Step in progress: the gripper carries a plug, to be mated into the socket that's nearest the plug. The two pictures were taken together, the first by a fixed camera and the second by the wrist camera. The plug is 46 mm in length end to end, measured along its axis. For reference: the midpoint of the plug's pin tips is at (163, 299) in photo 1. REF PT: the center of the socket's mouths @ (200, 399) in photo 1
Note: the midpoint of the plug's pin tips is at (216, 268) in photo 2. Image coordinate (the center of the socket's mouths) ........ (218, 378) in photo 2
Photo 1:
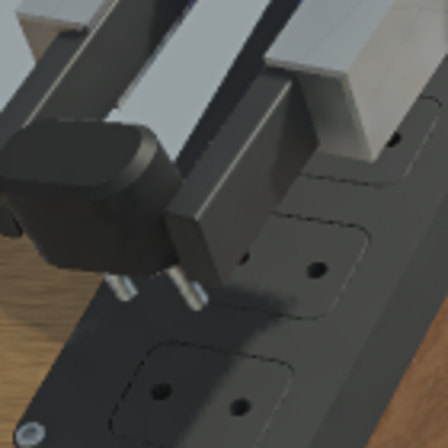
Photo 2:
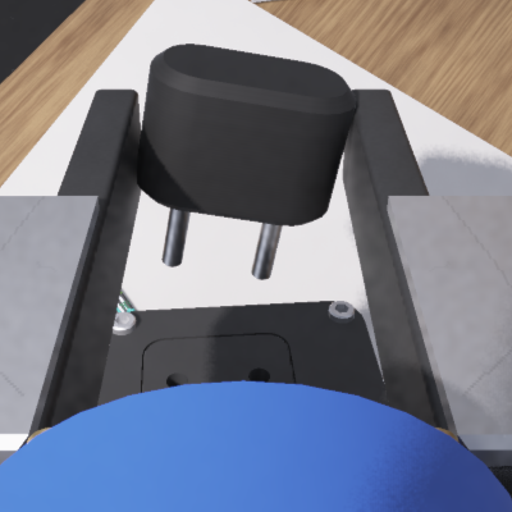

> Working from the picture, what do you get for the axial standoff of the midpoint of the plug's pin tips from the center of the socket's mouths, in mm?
33
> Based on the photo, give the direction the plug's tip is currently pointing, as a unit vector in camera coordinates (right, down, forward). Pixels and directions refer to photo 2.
[-0.18, 0.88, 0.44]
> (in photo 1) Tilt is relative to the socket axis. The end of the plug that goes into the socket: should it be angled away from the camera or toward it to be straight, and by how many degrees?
Away from the camera, 6°
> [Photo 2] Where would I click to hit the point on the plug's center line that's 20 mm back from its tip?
(232, 188)
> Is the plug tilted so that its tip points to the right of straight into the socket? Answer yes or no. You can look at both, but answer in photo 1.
yes
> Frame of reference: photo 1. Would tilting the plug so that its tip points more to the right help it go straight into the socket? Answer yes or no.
no
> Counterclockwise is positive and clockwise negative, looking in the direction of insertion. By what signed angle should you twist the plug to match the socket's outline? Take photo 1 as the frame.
+4°
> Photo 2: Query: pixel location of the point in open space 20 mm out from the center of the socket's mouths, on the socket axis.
(217, 311)
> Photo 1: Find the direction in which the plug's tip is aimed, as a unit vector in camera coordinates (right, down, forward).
[0.55, 0.64, 0.54]
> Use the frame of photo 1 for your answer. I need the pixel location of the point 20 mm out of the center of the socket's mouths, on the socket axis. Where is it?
(176, 340)
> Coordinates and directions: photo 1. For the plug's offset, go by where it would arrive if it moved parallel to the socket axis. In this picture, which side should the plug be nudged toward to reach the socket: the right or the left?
It should be nudged toward the left.
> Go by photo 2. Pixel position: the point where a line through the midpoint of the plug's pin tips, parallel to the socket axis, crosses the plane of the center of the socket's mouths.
(218, 381)
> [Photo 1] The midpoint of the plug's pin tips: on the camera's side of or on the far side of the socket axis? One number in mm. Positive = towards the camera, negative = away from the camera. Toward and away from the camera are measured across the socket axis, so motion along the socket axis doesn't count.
-1
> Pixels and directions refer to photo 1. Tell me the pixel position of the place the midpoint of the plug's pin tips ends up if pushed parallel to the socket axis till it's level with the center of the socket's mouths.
(202, 396)
